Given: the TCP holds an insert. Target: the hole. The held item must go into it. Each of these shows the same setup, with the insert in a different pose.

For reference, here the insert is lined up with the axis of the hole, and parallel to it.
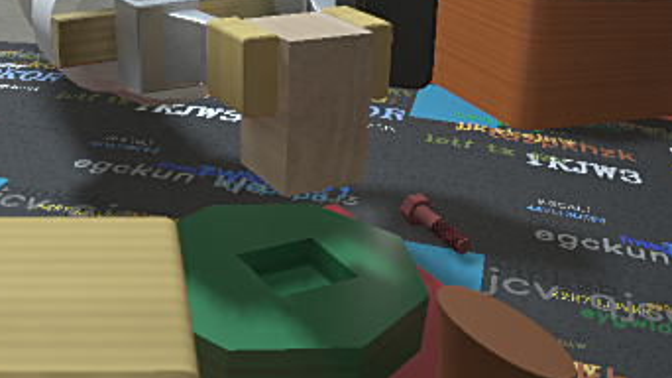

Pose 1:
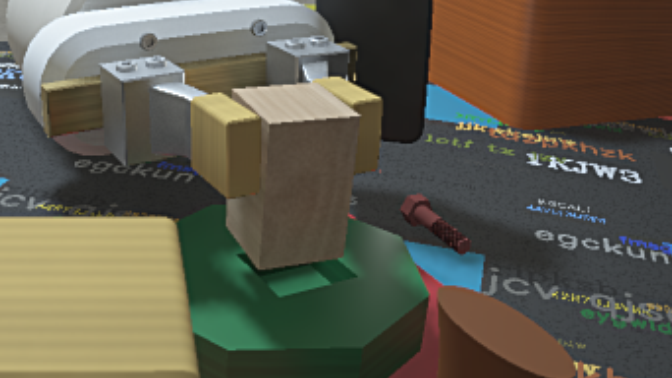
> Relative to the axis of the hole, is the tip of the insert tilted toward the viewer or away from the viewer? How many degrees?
Away, 2°
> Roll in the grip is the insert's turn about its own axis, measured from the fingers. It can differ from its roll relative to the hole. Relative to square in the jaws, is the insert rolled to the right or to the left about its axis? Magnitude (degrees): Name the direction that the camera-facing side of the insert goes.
Left, 6°
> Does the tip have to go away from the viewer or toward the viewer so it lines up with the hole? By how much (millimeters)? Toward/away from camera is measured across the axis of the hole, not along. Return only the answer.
Away, 5.7 mm
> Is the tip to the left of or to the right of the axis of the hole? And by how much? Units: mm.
Left, 3.7 mm
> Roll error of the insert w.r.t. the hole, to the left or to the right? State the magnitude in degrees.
Left, 6°
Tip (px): (283, 241)
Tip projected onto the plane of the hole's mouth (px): (281, 275)

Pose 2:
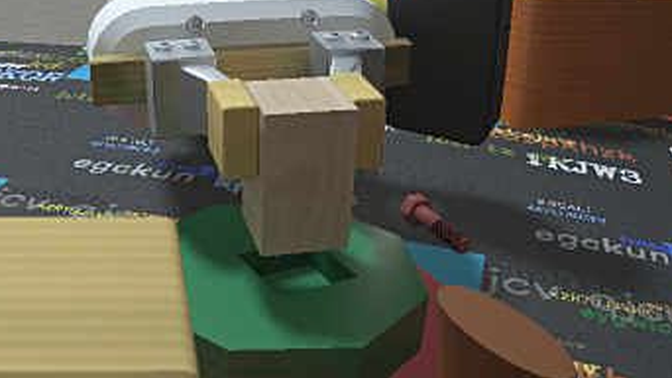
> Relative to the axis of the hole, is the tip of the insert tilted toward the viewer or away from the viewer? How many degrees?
Away, 2°
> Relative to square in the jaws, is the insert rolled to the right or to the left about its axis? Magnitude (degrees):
0°
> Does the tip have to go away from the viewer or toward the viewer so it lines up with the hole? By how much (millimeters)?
Toward, 1.8 mm
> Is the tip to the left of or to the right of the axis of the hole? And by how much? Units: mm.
Left, 1.3 mm
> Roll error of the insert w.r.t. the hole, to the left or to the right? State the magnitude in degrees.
Left, 15°
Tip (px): (293, 230)
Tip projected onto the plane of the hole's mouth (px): (291, 261)

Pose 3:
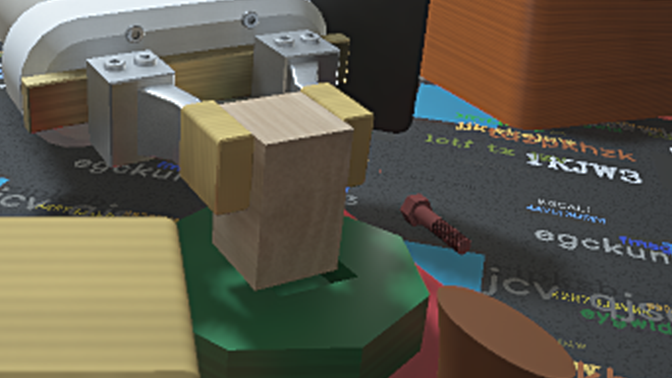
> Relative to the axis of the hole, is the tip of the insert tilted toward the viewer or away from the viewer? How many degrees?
Away, 4°
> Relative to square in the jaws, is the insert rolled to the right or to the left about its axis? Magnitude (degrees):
0°
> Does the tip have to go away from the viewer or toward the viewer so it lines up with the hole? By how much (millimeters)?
Away, 12.0 mm
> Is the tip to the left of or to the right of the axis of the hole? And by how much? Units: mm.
Left, 6.0 mm
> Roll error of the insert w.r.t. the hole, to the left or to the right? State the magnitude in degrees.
Right, 1°
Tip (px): (273, 255)
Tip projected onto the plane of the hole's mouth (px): (271, 287)

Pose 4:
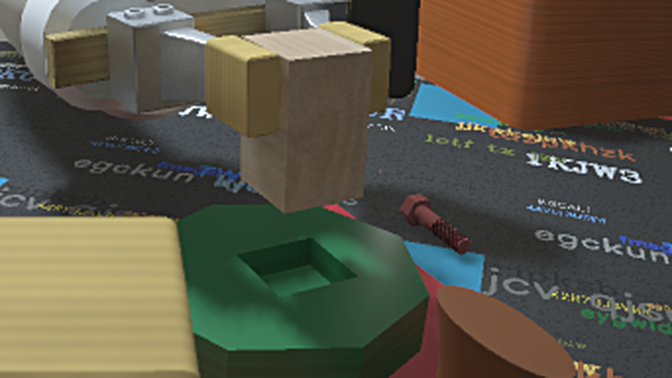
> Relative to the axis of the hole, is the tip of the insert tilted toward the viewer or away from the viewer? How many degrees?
0°
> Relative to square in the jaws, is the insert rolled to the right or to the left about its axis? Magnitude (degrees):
Left, 4°
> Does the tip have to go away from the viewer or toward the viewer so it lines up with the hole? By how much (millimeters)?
0.0 mm
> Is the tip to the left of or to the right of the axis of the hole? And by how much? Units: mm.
0.0 mm
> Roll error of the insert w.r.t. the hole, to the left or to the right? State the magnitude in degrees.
0°
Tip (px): (300, 187)
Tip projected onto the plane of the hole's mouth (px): (296, 265)

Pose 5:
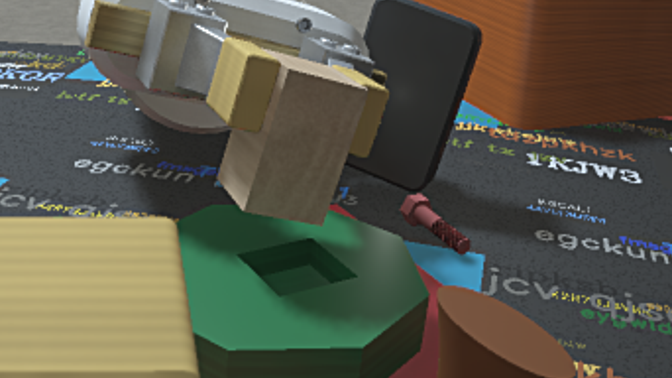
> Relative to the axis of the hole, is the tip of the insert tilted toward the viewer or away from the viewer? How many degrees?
Toward, 8°
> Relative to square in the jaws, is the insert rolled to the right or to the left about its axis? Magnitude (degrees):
0°
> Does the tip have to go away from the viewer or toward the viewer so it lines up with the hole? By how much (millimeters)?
Toward, 7.7 mm
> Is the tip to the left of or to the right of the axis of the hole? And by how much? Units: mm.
Left, 8.2 mm
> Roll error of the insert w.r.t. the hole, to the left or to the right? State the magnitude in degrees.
Left, 9°
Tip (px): (268, 201)
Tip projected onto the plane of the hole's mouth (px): (266, 249)

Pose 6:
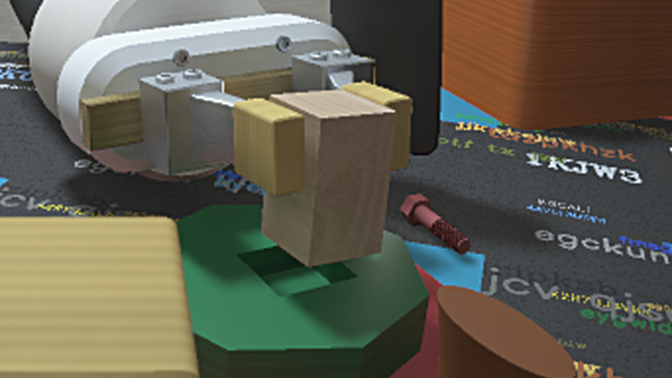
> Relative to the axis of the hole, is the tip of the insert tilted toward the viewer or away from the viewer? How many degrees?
Toward, 5°
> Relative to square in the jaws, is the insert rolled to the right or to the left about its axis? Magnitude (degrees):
0°
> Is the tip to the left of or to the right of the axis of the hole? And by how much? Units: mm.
Right, 5.9 mm
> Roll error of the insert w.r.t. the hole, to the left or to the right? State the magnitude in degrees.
Right, 2°
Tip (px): (320, 242)
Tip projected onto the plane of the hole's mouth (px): (318, 265)

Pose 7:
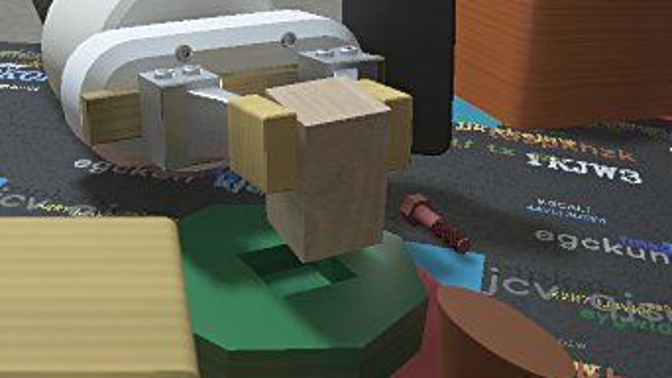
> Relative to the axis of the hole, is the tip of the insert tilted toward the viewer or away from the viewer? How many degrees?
Away, 6°
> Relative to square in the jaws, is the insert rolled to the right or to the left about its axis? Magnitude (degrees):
Left, 4°
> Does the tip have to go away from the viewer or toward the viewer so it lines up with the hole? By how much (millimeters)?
Toward, 3.3 mm
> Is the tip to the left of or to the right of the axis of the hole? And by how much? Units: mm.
Right, 6.5 mm
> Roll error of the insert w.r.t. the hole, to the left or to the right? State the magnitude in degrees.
Left, 5°
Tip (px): (323, 230)
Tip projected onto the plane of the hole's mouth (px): (321, 261)
